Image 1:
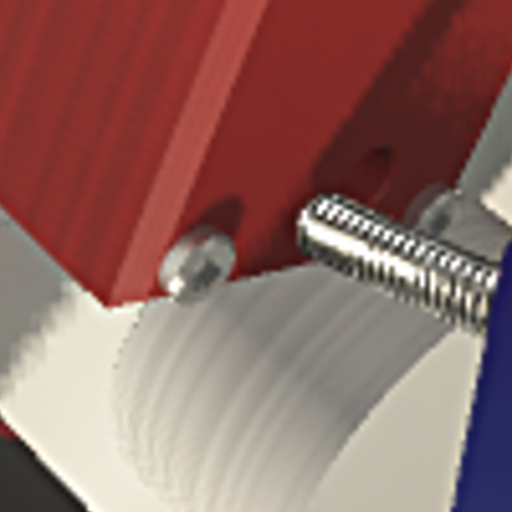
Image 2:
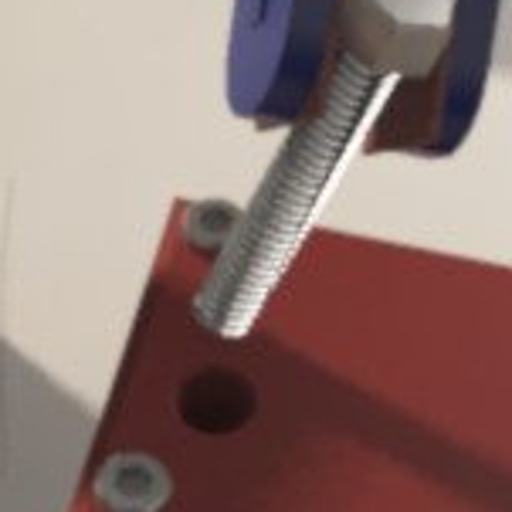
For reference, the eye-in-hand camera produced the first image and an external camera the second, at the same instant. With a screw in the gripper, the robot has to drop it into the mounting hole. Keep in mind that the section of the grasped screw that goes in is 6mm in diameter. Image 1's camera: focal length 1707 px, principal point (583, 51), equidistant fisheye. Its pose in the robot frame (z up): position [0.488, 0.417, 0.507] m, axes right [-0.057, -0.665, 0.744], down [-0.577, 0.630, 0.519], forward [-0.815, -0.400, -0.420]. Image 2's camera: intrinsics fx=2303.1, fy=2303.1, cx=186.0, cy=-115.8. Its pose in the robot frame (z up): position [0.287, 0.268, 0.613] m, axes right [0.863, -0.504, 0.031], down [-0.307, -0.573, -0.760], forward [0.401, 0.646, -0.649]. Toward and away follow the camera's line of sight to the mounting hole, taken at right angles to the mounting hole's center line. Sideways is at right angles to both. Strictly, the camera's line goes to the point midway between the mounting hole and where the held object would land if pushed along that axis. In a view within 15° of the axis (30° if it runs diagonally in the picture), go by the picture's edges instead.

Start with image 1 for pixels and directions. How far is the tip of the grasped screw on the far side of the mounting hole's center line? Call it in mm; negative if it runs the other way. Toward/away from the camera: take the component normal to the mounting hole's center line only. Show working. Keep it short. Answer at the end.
Image 1: tip at (320, 224), mounting hole at (365, 184)
Image 2: tip at (221, 314), mounting hole at (213, 400)
Let g be the gap along the axis, d the offset away from image 1's camera, and s the offset downward in image 1
s ≈ 5.1 mm
In image 1 it looks -0.8 mm out along the axis: 0.88 g + 0.47 d - 0.01 s = -0.8
In image 2 it looks 8.0 mm out along the axis: 0.6 g - 0.61 d + 0.51 s = 8.0
Solving: g = 2.5 mm, d = -6.4 mm
So: -6.4
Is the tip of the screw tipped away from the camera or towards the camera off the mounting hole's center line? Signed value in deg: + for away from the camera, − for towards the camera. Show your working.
If it were straight, the screw would be seen about 62° from end-on
It's seen about 47° from end-on
Its back end leans 62 - 47 = 15° towards the camera, so its tip points away from the camera
So: 15
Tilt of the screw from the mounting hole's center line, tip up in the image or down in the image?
Down
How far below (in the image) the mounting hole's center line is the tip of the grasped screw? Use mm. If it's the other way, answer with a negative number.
5.1
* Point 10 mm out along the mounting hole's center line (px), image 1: (445, 249)
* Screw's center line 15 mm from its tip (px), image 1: (449, 282)
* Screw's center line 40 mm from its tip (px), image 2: (390, 18)
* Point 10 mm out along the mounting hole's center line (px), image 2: (217, 332)
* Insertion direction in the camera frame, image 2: [-0.03, 0.76, 0.65]
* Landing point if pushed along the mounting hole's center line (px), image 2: (220, 330)
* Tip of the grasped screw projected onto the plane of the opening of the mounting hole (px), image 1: (300, 208)
